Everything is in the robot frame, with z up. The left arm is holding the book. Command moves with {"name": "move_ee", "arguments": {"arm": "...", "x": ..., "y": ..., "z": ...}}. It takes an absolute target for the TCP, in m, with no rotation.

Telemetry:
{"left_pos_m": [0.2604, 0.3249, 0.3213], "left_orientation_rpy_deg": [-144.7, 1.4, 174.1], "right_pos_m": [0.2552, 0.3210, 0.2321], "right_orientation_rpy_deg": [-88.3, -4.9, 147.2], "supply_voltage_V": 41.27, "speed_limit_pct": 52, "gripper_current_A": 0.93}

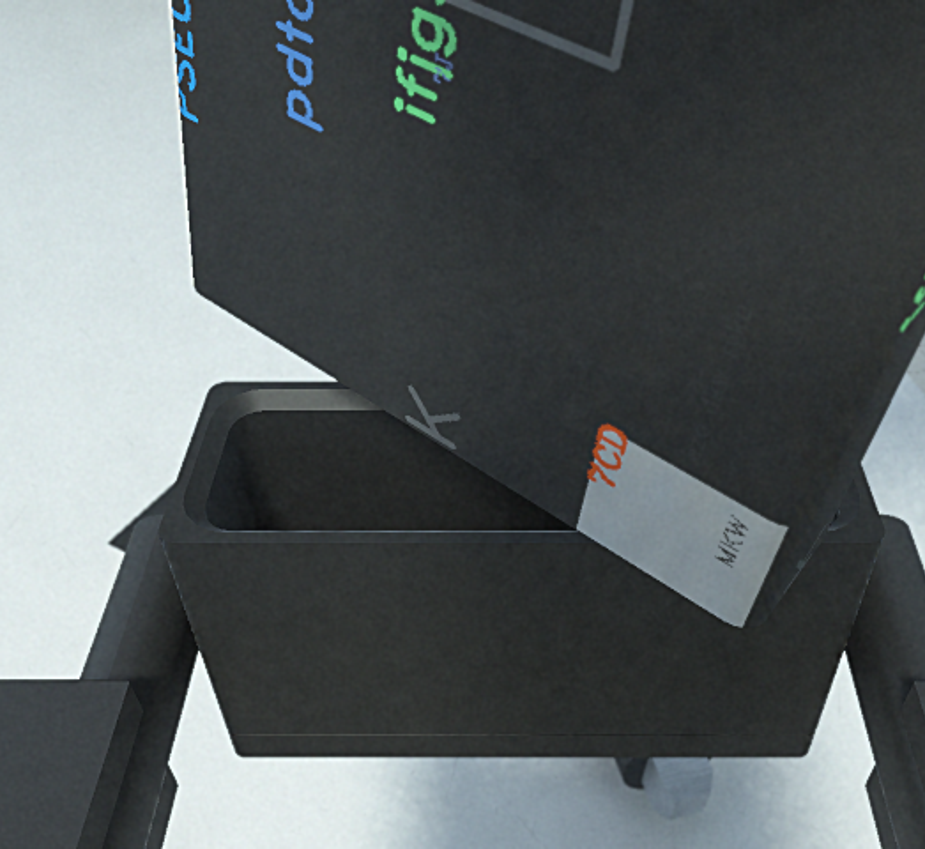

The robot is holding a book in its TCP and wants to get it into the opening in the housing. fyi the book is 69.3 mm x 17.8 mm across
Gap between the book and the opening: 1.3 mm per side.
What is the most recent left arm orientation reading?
[-144.7, 1.4, 174.1]
